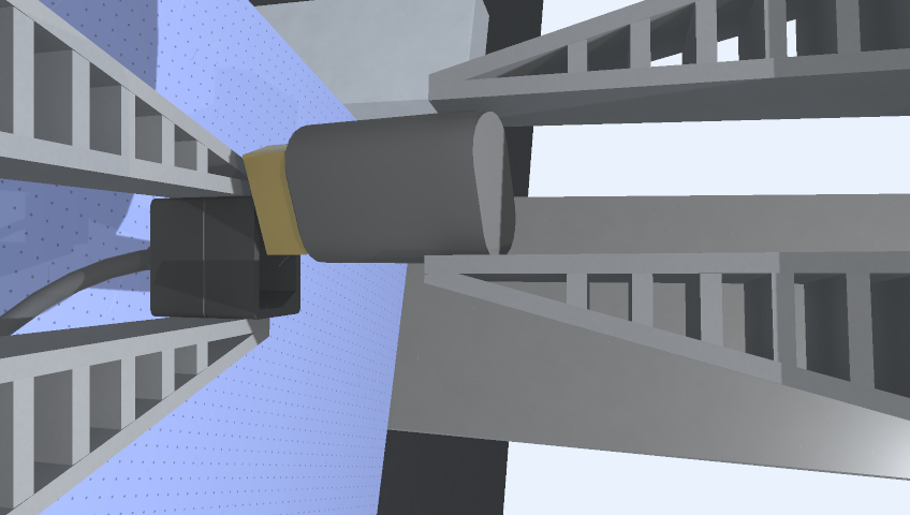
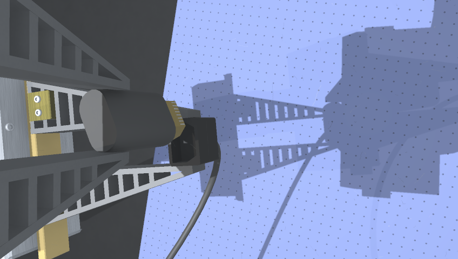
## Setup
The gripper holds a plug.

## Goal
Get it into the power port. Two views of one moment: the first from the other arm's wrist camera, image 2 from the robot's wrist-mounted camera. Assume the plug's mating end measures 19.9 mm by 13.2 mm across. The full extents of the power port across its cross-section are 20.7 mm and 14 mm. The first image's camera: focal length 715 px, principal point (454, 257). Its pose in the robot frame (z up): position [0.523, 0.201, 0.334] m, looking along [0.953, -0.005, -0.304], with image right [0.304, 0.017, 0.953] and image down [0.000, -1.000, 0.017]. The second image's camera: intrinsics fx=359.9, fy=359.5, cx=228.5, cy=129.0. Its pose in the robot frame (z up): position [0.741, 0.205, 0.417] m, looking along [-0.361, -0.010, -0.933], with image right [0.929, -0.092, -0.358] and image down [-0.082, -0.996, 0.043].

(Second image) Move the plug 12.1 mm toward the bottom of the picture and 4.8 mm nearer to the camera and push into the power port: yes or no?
No. Tilt the plug's tail end 7.5° nearer to the camera, pivoting on its tip. Turn it 21.0° clockwise, as seen from its tail end. Then make that move, and guide it straight in.

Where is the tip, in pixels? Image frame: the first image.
(275, 196)

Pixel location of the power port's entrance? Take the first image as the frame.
(278, 257)

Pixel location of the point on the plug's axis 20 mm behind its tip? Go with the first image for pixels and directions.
(360, 192)

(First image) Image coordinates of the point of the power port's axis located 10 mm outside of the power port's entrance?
(322, 257)

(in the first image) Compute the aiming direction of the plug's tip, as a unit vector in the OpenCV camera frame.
[-0.91, 0.00, 0.42]

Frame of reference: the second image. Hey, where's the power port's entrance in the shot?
(182, 142)

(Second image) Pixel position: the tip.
(171, 119)

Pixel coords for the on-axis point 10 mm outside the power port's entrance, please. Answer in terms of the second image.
(172, 143)

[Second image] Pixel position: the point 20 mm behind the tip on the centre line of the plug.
(144, 119)

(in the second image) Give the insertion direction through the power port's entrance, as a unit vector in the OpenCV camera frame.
[0.36, -0.03, 0.93]

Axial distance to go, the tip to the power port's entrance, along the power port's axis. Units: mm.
1.9 mm

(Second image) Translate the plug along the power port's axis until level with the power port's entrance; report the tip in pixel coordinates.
(173, 119)

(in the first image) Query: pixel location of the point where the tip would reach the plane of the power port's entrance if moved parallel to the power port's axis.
(266, 196)
